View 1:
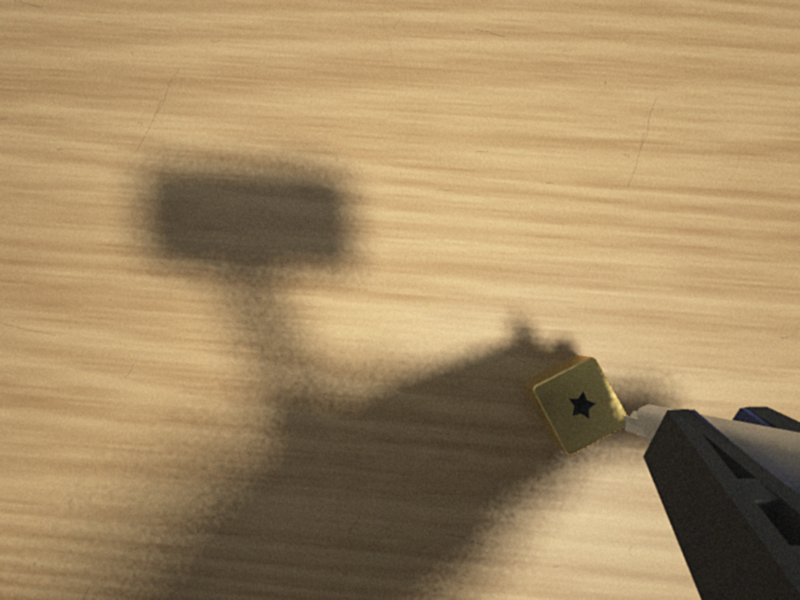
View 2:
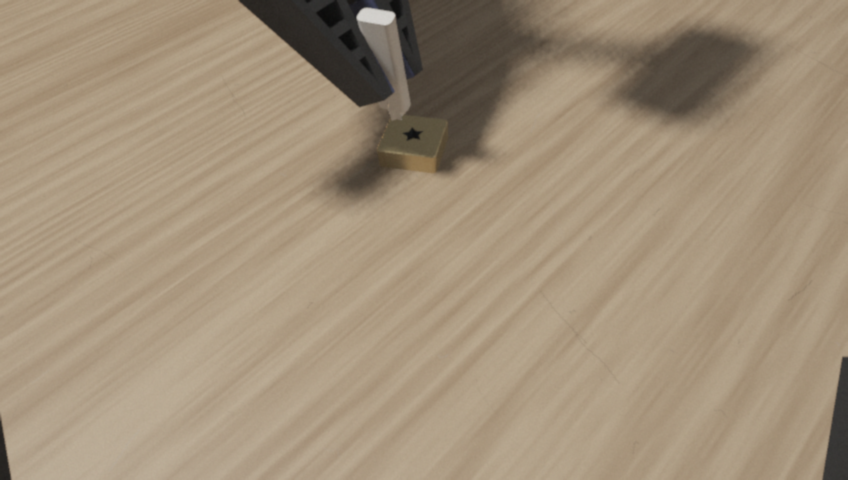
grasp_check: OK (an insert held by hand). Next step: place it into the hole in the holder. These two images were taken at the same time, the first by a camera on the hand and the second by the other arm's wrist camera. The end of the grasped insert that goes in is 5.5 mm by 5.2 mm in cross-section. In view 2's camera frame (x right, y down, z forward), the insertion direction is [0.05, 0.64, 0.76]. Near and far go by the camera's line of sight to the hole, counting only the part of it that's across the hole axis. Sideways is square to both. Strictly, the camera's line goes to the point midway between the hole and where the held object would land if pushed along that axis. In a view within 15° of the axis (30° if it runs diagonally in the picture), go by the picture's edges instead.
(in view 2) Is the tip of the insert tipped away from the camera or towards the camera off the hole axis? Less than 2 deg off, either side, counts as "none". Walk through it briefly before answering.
If it were straight, the insert would be seen about 52° from end-on
It's seen about 44° from end-on
Its back end leans 52 - 44 = 8° towards the camera, so its tip points away from the camera
=> away

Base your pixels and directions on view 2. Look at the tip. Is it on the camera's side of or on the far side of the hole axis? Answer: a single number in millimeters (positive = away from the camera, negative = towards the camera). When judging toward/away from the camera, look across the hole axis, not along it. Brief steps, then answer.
View 2: tip at (397, 115), hole at (412, 134)
View 1: tip at (631, 422), hole at (581, 405)
Let g be the gap along the axis, d the offset away from view 2's camera, and s the offset to the right in view 2
s ≈ -4.6 mm
In view 2 it looks 6.5 mm out along the axis: 0.77 g + 0.64 d + 0.01 s = 6.5
In view 1 it looks -0.8 mm across the axis (down is positive): 0.92 d - 0.4 s = -0.8
Solving: g = 10.9 mm, d = -2.9 mm
=> -2.9

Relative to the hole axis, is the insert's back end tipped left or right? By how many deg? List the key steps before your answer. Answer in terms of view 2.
Tip at (397, 115)
30 mm back along its center line: (381, 41)
If it were straight, that would be at (388, 31)
The difference has a component of 7.6 px left
At about 3.5 px/mm, that's 7.6 / 3.5 = 2.2 mm
Its back end leans asin(2.2 / 30) = 4° that way, so its tip points right
=> 4 deg left

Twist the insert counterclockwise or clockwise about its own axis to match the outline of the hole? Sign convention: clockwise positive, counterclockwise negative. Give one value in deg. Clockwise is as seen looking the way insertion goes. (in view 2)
-8
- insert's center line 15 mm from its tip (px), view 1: (705, 442)
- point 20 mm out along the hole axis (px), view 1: (640, 429)
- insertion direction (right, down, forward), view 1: [0.01, 0.11, 0.99]
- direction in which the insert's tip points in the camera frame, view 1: [-0.15, 0.16, 0.98]
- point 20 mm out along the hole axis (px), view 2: (408, 85)
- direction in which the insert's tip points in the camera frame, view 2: [0.11, 0.52, 0.85]
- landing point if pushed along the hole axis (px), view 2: (400, 140)
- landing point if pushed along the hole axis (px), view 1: (601, 410)

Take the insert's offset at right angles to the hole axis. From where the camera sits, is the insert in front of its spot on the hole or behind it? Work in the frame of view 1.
behind

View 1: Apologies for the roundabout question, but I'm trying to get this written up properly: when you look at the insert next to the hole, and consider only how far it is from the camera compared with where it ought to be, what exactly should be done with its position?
Move it closer to the camera

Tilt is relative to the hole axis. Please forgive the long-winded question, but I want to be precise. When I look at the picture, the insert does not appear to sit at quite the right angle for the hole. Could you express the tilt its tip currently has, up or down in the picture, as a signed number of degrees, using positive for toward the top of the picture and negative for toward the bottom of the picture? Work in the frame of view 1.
-6°

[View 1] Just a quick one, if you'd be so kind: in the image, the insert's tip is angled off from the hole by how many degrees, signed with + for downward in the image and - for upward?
+6°
